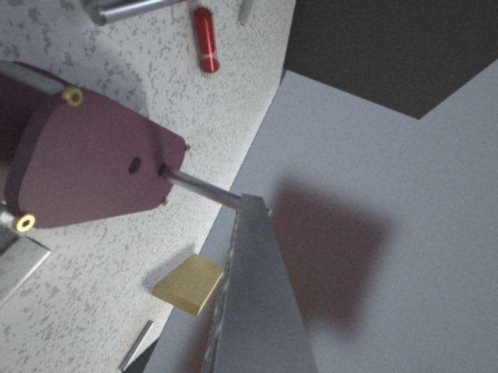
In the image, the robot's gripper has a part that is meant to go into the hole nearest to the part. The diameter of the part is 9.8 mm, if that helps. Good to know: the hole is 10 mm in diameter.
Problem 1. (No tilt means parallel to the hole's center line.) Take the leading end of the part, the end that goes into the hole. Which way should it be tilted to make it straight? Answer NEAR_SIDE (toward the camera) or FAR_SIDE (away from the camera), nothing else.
FAR_SIDE
